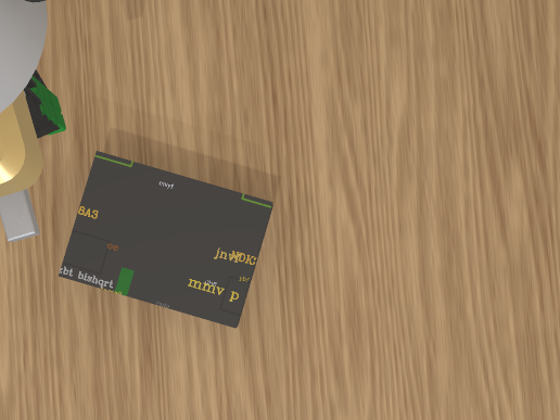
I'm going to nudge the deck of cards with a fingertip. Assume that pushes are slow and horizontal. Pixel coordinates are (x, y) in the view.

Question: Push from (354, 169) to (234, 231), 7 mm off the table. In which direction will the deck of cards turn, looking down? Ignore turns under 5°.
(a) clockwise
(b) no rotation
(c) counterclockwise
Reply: b
